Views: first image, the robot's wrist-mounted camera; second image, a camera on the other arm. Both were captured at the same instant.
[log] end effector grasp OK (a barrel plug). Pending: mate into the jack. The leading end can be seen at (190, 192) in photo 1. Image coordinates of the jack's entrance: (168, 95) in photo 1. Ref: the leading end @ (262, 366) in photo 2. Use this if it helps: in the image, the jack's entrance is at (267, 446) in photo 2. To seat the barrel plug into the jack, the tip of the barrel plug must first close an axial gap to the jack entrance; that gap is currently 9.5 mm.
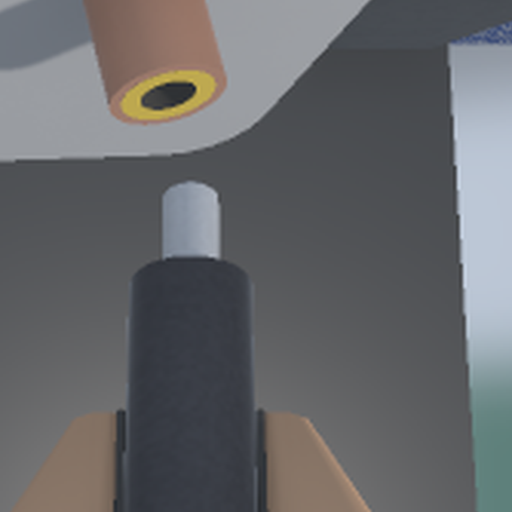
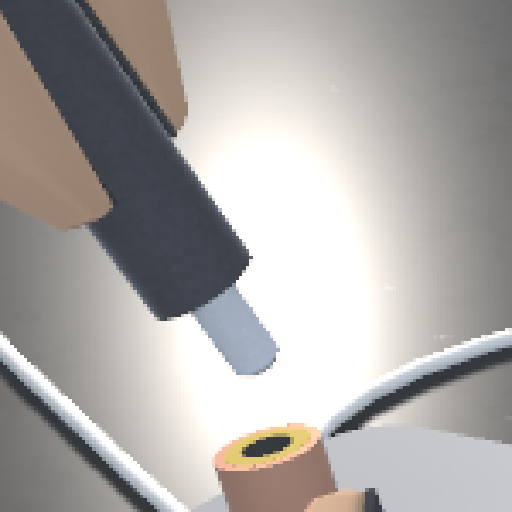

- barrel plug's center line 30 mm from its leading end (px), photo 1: (190, 471)
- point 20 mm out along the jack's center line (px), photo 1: (217, 282)
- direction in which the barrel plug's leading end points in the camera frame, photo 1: [0.00, -0.90, 0.43]
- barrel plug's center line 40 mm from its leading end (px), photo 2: (25, 40)
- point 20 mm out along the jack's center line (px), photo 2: (213, 275)
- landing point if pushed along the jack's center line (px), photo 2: (286, 445)
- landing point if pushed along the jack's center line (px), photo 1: (168, 106)

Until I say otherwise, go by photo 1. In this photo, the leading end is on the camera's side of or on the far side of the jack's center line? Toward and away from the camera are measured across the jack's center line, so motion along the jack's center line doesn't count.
far side

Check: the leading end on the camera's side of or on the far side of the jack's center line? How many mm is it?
far side, 2.4 mm

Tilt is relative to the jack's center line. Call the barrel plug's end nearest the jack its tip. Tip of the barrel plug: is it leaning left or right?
Right.

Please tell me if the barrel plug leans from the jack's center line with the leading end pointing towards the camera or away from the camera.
away

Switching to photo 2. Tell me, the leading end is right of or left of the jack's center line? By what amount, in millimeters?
right, 2.0 mm

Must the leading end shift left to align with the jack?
yes
